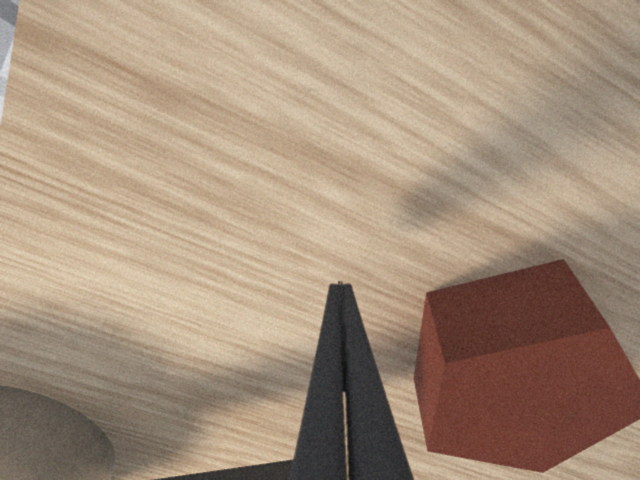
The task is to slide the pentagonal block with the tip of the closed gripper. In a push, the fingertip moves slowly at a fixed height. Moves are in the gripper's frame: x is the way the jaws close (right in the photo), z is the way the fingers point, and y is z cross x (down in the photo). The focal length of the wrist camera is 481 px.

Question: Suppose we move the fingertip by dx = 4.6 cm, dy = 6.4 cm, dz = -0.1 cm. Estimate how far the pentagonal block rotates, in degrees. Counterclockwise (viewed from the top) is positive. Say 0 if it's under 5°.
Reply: 21

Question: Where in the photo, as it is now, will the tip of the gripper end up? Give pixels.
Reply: [447, 411]
